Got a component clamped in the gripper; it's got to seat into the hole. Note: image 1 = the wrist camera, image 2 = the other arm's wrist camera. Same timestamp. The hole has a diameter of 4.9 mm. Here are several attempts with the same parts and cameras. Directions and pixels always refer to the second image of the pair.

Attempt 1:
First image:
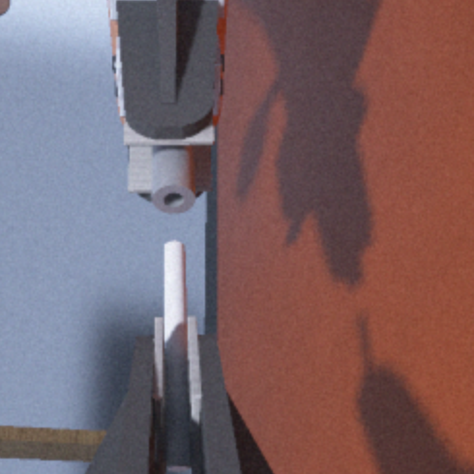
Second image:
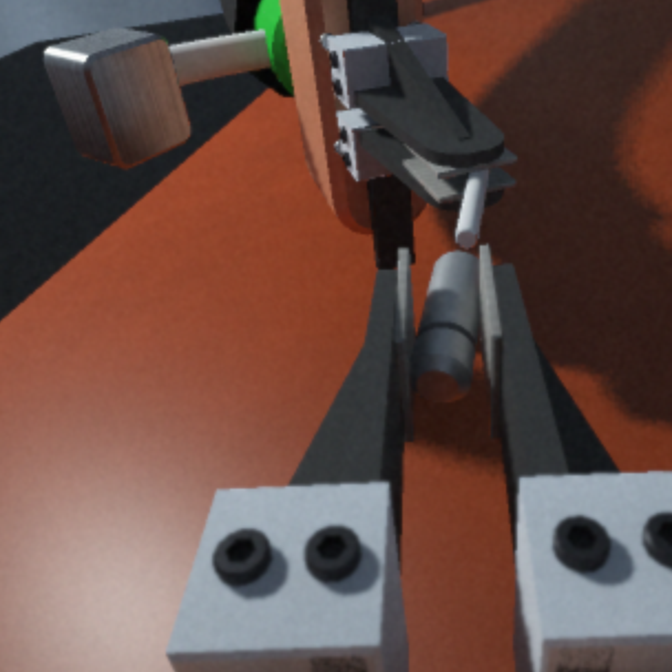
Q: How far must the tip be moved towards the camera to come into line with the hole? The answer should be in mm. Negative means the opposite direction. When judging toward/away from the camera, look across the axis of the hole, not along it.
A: 0.0

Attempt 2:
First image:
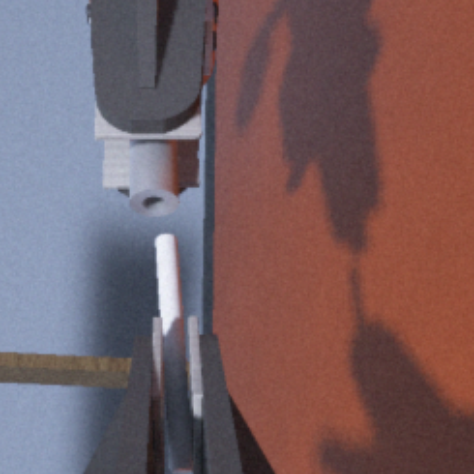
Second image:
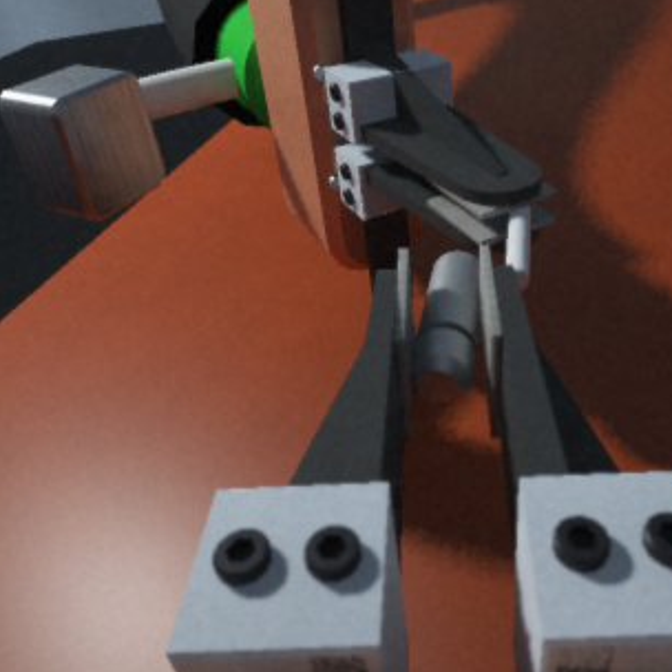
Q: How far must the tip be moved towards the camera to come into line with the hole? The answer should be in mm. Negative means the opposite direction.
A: 1.0

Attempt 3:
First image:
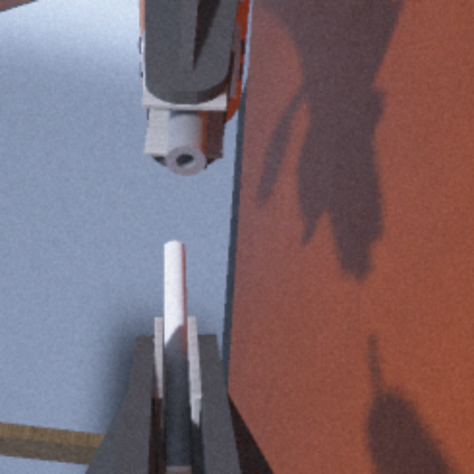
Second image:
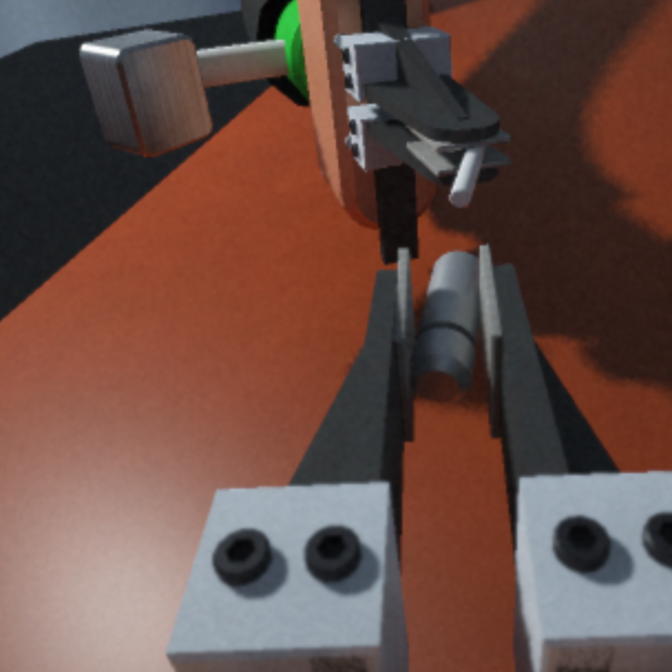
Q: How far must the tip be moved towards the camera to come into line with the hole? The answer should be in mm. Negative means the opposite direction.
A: -0.7
